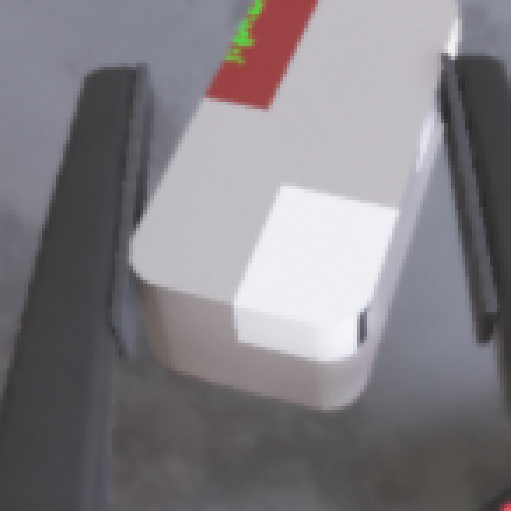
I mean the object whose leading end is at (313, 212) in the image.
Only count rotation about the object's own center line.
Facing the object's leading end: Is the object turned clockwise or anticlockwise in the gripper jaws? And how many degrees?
Anticlockwise, 19°
